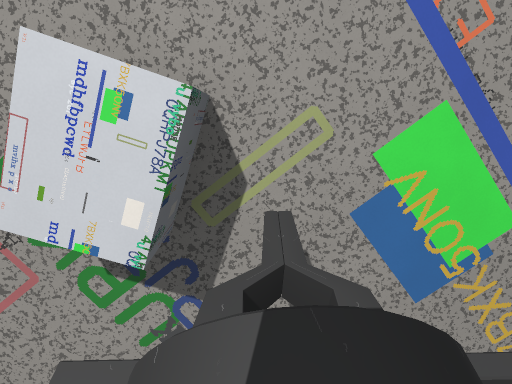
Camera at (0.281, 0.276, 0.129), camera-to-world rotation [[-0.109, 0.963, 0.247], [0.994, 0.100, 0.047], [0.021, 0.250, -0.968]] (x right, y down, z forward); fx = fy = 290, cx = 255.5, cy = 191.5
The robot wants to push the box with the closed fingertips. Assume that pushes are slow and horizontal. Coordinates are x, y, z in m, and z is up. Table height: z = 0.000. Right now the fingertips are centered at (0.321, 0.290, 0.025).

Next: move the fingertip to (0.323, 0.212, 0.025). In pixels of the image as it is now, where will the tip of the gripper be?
(66, 211)

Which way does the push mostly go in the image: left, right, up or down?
left

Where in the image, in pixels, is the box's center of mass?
(115, 153)

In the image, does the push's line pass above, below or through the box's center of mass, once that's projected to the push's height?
Below it

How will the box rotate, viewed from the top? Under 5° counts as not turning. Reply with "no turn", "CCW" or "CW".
CW

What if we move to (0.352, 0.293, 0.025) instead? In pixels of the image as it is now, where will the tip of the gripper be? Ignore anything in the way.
(274, 299)

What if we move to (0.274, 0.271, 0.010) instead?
(238, 96)

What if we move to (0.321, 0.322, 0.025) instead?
(358, 235)
